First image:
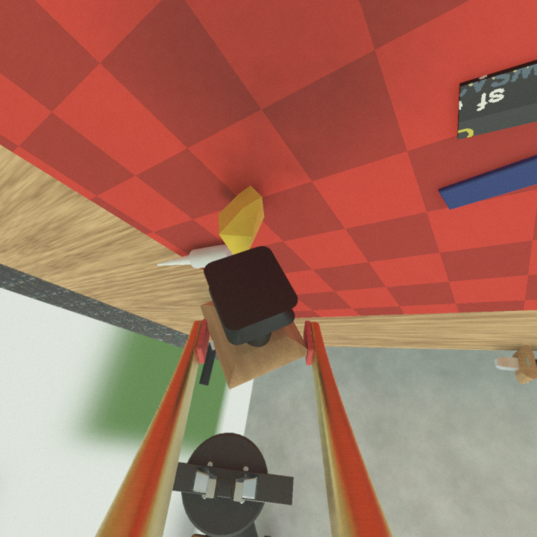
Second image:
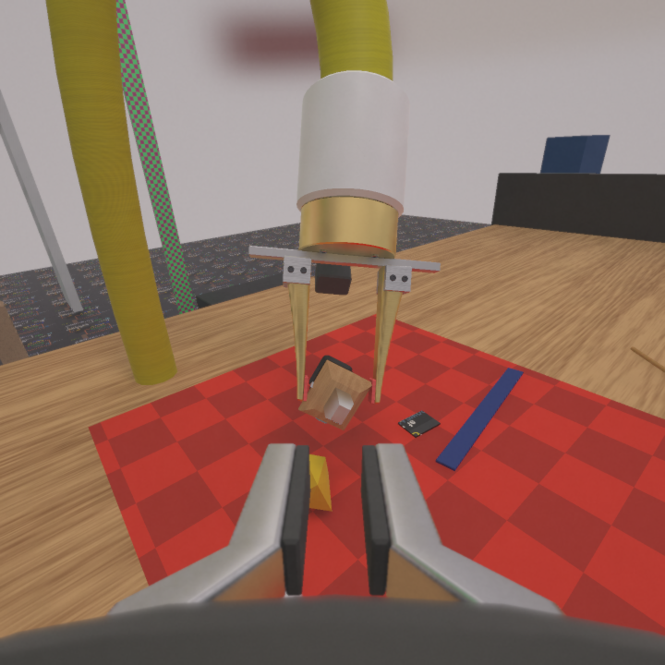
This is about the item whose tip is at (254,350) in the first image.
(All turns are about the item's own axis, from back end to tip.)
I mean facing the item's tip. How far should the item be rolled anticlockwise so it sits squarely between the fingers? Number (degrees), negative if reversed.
25

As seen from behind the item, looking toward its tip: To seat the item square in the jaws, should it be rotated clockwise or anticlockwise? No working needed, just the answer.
Clockwise

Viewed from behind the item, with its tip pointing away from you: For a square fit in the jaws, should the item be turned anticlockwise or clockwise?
Clockwise
